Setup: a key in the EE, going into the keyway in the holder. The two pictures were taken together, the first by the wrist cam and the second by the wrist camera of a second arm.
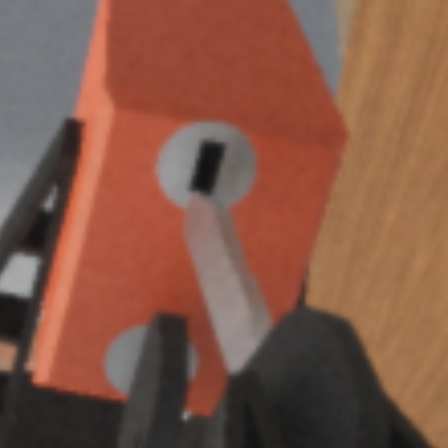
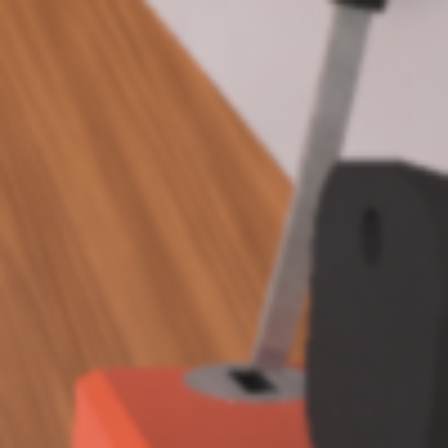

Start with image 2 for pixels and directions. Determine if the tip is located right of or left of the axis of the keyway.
Right

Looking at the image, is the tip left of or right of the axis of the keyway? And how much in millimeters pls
1 mm right
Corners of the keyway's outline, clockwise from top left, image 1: (201, 138), (227, 143), (212, 195), (187, 191)

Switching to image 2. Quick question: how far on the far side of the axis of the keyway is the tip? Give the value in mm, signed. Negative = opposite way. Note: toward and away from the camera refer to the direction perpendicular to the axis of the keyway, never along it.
-4

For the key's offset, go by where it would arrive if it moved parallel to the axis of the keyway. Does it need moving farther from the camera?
Yes.
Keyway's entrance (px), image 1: (207, 167)

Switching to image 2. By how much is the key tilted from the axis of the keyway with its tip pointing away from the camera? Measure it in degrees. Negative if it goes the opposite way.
2
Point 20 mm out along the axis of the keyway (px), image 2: (263, 165)
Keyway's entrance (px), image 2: (252, 381)
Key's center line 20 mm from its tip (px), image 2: (320, 151)
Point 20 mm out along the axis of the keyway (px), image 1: (218, 240)
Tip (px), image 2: (265, 368)
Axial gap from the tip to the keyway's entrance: 2 mm
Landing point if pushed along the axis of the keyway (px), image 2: (263, 393)
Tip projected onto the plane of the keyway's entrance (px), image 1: (200, 193)
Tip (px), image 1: (201, 201)
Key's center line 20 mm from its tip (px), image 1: (235, 294)

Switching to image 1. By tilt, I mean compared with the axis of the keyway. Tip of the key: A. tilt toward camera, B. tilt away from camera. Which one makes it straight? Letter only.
B

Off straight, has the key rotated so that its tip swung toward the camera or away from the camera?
Toward the camera
